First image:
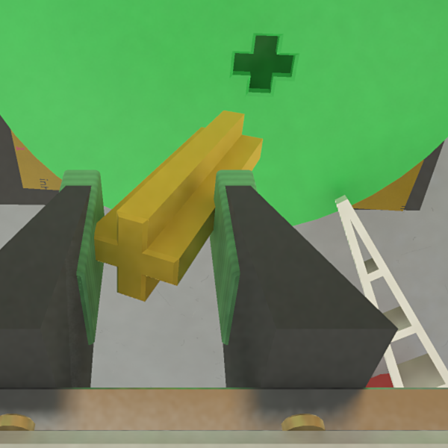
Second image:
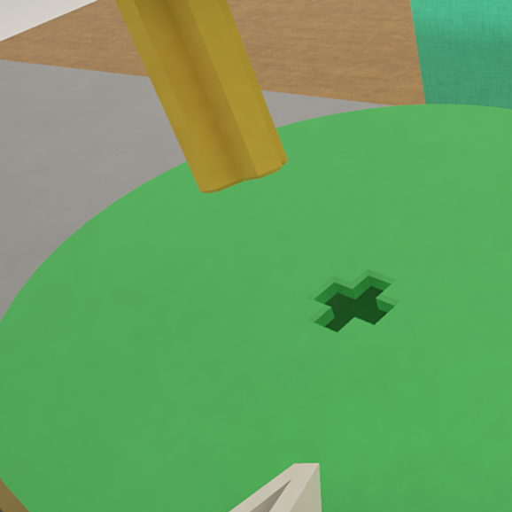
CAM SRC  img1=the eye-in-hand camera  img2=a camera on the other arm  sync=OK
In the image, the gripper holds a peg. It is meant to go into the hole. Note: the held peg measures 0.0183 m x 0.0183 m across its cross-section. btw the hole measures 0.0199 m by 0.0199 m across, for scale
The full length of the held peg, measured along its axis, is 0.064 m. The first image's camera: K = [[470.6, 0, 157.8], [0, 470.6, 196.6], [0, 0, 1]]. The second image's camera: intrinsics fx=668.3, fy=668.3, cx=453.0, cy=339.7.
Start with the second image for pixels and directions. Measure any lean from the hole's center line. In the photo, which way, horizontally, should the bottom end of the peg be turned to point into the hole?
Left
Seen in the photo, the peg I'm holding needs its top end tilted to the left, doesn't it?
No
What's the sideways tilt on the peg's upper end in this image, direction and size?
Left, 3°
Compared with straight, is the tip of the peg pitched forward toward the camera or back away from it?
The tip is pitched forward toward the camera.
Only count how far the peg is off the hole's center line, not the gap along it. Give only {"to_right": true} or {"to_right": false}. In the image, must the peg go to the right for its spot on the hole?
{"to_right": true}
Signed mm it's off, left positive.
14 mm
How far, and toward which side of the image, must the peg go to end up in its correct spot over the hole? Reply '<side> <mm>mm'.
right 14mm
